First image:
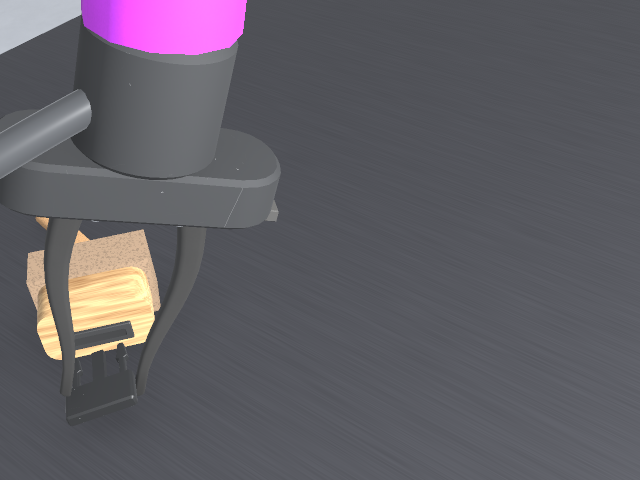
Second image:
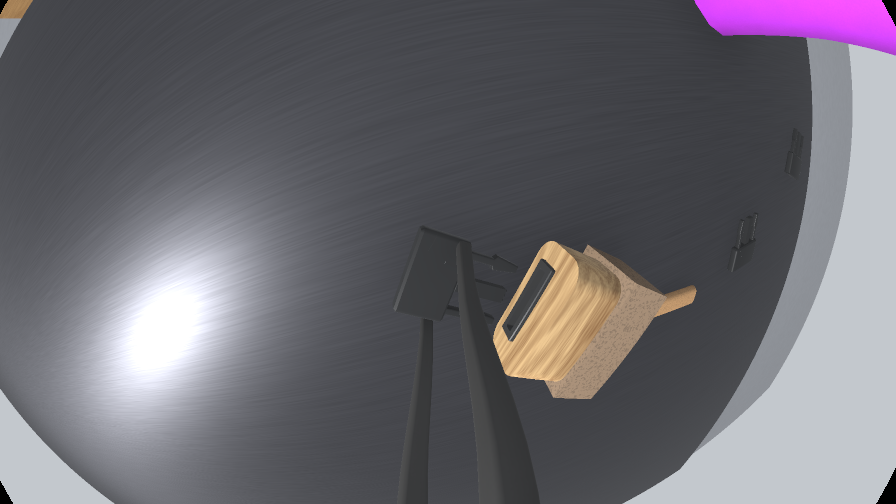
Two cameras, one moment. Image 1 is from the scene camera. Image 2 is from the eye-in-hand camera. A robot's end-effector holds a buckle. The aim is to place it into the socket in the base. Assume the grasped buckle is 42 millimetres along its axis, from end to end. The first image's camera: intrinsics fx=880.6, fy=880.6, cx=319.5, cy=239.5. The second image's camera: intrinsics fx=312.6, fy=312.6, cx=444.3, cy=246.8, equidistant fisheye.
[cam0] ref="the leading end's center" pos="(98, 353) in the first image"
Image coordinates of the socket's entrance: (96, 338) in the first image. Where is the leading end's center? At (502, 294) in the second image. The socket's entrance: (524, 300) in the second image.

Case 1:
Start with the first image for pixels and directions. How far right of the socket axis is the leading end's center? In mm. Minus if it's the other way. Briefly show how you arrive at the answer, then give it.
Leading end at (98, 353), socket at (96, 338)
Gap along the axis ≈ 10.9 mm
Pushed straight in, it lands at (97, 338)
Its miss has a component of 1.0 px right
Scale that way ≈ 1.97 px/mm
Offset = 1.0 / 1.97 = 0.5 mm
=> 0.5
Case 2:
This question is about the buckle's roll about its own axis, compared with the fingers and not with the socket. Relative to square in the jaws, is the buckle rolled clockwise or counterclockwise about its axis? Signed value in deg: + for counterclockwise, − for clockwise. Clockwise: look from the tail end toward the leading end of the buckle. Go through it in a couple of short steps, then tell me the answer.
Across its leading end, its midline runs from (73, 361) to (123, 344)
Square in the fingers, that would run from (71, 352) to (125, 353)
So it's rolled about 27° counterclockwise
=> 27
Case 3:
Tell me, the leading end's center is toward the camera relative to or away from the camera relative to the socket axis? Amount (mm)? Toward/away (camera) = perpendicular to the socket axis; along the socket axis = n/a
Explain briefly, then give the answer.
The first image: leading end at (98, 353), socket at (96, 338)
The second image: leading end at (502, 294), socket at (524, 300)
Let g be the gap along the axis, d the offset away from the first image's camera, and s the offset to the right in the first image
s ≈ 0.5 mm
In the first image it looks 7.8 mm out along the axis: 0.68 g + 0.73 d = 7.8
In the second image it looks 0.1 mm across the axis (down is positive): -0.6 d + 0.8 s = 0.1
Solving: g = 10.9 mm, d = 0.5 mm
=> away, 0.5 mm
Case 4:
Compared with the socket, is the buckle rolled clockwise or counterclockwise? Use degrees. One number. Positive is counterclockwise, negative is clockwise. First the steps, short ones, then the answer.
Across its leading end, its midline runs from (73, 361) to (123, 344)
Matched to the socket, that would run from (72, 359) to (124, 347)
So it's rolled about 8° counterclockwise
=> 8
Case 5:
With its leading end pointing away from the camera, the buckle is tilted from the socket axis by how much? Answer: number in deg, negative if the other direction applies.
2
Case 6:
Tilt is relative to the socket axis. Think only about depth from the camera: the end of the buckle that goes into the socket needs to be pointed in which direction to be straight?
Toward the camera
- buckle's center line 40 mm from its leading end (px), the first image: (101, 409)
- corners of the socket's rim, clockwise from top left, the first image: (65, 341), (125, 328), (127, 334), (68, 347)
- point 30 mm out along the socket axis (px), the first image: (98, 379)
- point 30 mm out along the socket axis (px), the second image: (462, 282)
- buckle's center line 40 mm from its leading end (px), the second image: (411, 270)
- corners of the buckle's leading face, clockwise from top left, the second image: (514, 263), (518, 266), (491, 324), (488, 320)
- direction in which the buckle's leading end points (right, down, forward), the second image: [0.91, 0.28, 0.31]
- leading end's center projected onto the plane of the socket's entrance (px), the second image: (524, 300)
